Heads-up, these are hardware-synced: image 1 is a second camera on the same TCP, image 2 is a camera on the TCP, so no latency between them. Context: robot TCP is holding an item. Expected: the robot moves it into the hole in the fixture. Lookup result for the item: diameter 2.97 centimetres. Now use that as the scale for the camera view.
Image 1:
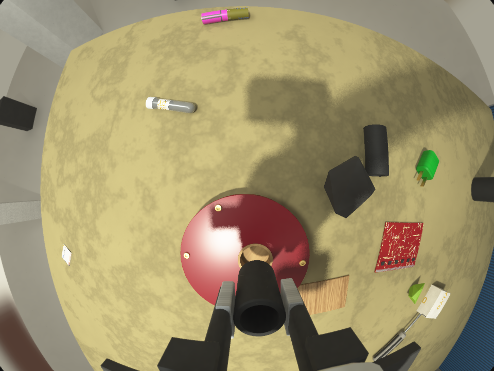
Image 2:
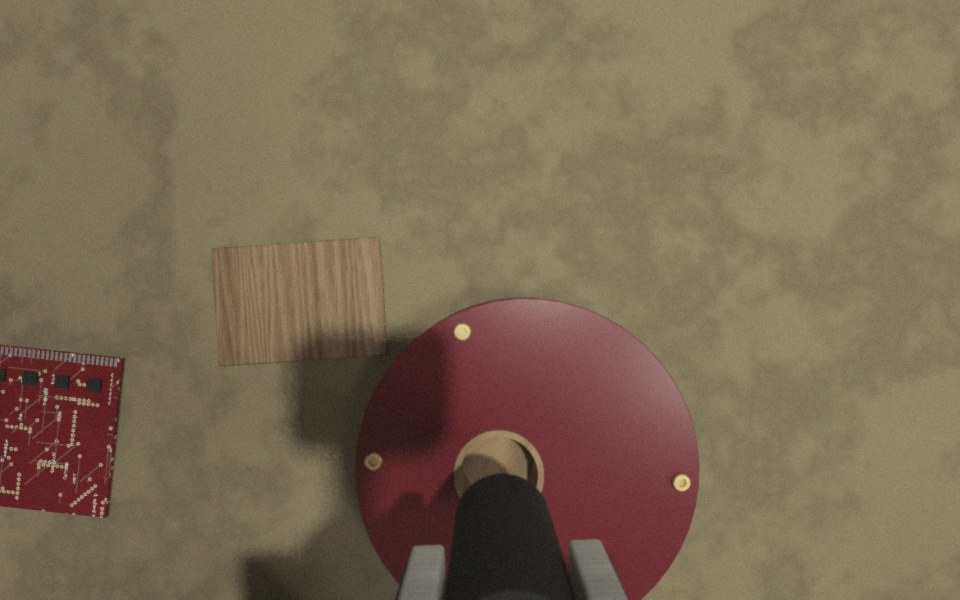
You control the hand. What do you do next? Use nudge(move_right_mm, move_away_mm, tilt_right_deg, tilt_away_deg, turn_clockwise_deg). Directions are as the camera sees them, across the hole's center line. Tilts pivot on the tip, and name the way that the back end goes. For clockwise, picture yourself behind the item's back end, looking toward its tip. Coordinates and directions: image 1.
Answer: nudge(0.0, -0.1, 0, 0, 0)
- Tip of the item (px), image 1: (256, 276)
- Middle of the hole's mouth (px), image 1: (255, 260)
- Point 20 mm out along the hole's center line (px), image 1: (255, 268)
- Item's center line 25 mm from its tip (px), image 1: (257, 291)
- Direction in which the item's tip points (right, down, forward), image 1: [0.01, 0.00, 1.00]
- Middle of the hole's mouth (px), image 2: (498, 475)
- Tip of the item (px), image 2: (502, 521)
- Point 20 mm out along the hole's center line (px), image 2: (500, 499)
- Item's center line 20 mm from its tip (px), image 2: (505, 558)
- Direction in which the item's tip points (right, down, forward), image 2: [0.01, 0.00, 1.00]
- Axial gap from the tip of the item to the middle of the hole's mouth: 35.4 mm
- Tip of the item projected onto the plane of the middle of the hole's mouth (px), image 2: (498, 475)
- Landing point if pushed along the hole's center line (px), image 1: (255, 260)
